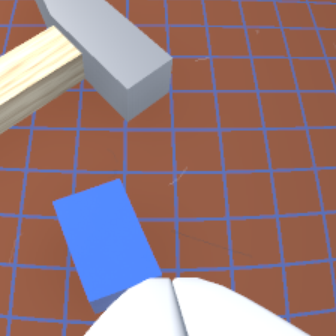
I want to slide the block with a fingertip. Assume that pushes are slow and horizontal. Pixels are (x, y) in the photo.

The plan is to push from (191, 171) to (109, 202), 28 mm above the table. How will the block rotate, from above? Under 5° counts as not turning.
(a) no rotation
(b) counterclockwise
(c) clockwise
b
